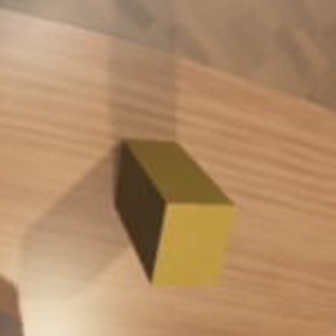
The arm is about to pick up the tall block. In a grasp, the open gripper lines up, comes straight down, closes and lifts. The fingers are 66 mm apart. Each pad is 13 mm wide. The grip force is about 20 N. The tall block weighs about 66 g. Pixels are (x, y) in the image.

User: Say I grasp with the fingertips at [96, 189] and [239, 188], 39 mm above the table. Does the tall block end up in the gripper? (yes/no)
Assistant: yes
